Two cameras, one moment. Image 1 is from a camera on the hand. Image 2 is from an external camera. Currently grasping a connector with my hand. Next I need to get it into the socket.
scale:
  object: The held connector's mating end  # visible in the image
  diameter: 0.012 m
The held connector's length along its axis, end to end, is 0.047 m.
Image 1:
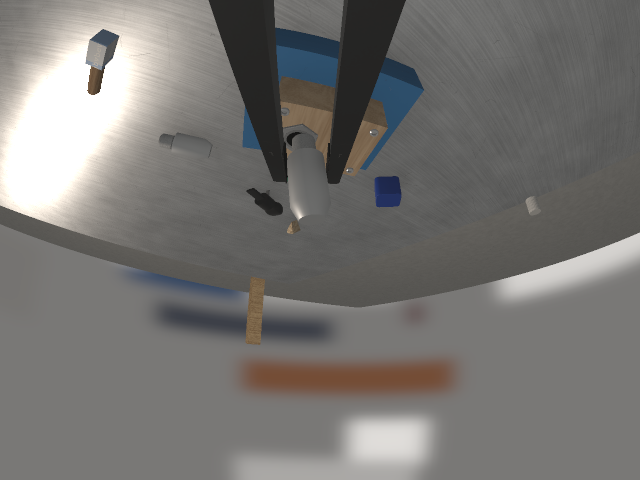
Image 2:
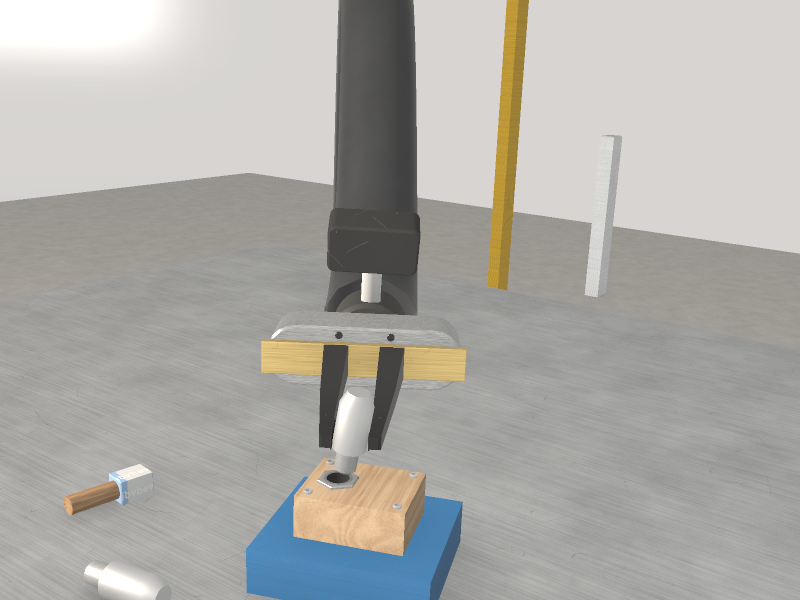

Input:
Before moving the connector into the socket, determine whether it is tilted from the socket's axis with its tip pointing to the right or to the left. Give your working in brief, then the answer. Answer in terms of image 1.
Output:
Tip at (303, 138)
30 mm back along its center line: (308, 187)
If it were straight, that would be at (298, 184)
The difference has a component of 9.9 px to the right
At about 2.18 px/mm, that's 9.9 / 2.18 = 4.5 mm
Its back end leans asin(4.5 / 30) = 9° that way, so its tip points to the left
Final answer: left
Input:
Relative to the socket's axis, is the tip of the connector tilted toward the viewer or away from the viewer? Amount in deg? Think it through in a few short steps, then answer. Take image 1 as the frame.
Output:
If it were straight, the connector would be seen about 45° from end-on
It's seen about 49° from end-on
Its back end leans 49 - 45 = 4° away from the viewer, so its tip points toward the viewer
Final answer: toward, 4 degrees
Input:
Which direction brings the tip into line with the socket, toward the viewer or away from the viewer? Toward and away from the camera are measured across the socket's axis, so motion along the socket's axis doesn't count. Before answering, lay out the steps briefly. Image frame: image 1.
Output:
Image 1: tip at (303, 138), socket at (297, 140)
Image 2: tip at (344, 470), socket at (338, 477)
Let g be the gap along the axis, d the offset away from image 1's camera, and s the offset to the right in image 1
s ≈ 2.6 mm
In image 1 it looks -1.1 mm out along the axis: 0.71 g + 0.7 d - 0.01 s = -1.1
In image 2 it looks 3.9 mm out along the axis: 0.89 g - 0.45 d - 0.08 s = 3.9
Solving: g = 2.5 mm, d = -4.1 mm
Final answer: away
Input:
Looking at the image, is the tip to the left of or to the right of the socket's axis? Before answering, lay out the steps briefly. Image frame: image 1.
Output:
Tip at (303, 138), socket at (297, 140)
Gap along the axis ≈ 2.5 mm
Pushed straight in, it lands at (303, 135)
Its miss has a component of 4.9 px to the right
Scale that way ≈ 1.88 px/mm
Offset = 4.9 / 1.88 = 2.6 mm
Final answer: right
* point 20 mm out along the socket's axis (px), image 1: (294, 168)
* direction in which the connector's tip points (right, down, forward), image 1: [-0.12, -0.94, 0.31]
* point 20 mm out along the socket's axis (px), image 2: (338, 443)
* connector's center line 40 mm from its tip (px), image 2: (357, 403)
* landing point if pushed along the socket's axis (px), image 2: (344, 474)
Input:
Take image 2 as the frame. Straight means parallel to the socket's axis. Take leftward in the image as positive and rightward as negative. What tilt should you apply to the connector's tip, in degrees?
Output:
-8°
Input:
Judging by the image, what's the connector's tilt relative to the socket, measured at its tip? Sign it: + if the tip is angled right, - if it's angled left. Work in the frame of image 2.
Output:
-8°
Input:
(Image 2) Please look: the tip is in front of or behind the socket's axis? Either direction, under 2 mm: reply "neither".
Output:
behind
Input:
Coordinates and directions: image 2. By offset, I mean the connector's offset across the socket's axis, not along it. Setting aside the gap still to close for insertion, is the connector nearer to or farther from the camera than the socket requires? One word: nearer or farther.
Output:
farther
